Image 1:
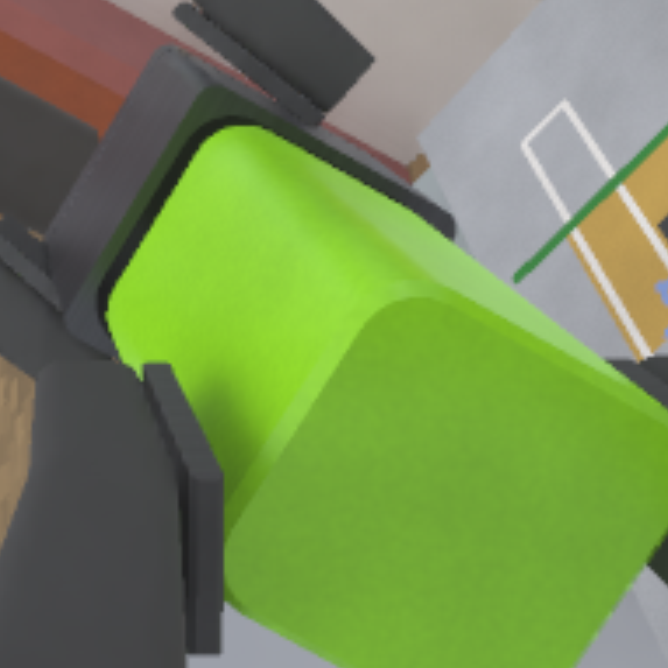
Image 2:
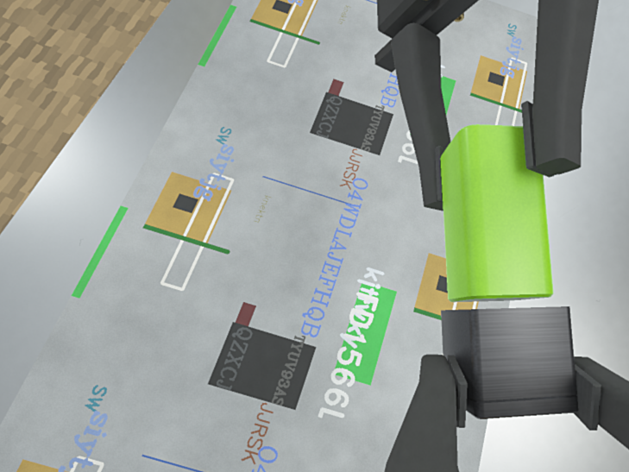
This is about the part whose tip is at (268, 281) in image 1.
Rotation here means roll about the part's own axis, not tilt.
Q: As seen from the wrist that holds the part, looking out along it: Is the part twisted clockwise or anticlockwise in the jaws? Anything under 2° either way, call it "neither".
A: Clockwise

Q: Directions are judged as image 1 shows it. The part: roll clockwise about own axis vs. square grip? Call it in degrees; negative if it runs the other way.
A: 30
